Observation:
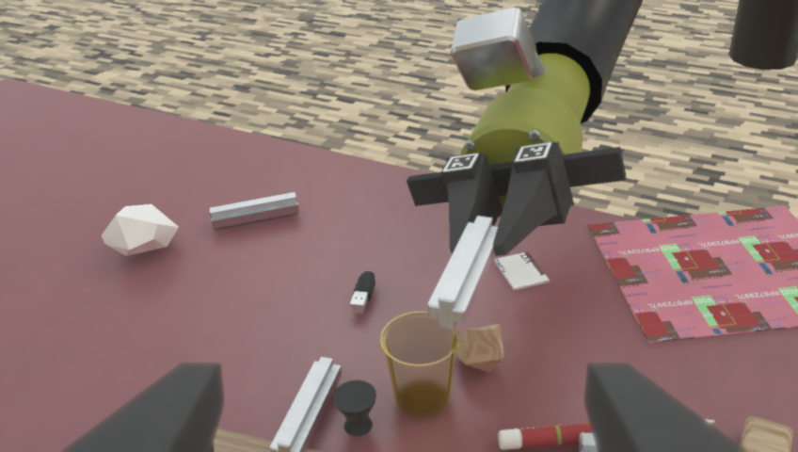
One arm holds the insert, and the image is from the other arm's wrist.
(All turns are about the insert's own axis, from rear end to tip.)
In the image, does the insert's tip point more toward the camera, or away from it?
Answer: toward
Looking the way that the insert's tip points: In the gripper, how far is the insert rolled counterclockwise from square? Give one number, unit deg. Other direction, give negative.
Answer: 17
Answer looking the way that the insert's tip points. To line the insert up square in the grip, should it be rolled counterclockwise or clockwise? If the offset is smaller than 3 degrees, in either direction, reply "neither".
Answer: clockwise
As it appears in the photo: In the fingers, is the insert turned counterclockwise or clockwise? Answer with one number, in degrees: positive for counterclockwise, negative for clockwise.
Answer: -17
